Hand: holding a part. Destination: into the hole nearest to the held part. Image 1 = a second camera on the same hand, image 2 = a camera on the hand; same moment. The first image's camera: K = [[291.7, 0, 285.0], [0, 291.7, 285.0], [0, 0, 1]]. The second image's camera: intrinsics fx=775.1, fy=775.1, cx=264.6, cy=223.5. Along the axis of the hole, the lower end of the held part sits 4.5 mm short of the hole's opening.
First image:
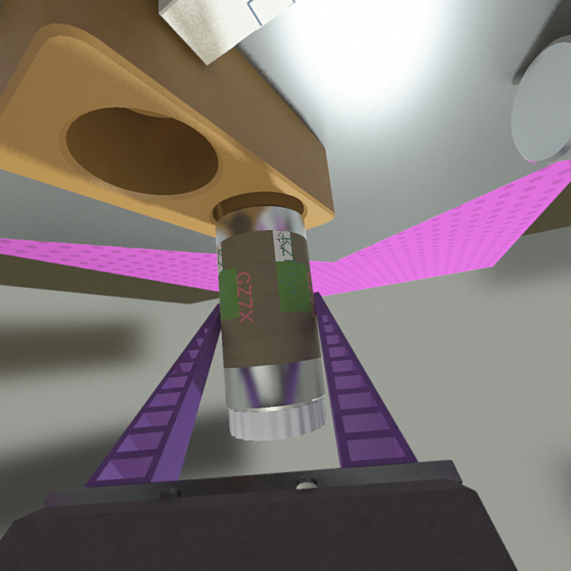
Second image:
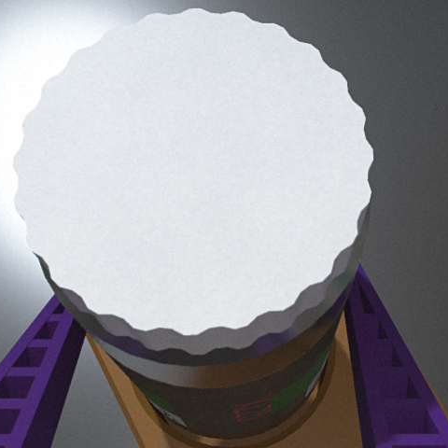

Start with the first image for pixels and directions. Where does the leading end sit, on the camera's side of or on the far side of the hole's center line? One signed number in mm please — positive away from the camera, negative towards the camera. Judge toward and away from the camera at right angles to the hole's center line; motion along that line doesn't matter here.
0.1

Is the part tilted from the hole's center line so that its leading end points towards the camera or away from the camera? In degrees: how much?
0°
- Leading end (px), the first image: (260, 223)
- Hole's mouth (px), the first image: (259, 217)
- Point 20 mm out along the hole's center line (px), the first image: (262, 248)
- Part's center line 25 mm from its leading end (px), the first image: (263, 263)
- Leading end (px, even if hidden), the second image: (229, 341)
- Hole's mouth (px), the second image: (231, 345)
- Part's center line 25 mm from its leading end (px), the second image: (225, 317)
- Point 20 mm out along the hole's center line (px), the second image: (227, 327)
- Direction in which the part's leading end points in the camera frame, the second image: [0.00, 0.37, 0.93]
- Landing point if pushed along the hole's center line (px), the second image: (230, 344)
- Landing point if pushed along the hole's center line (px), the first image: (259, 217)
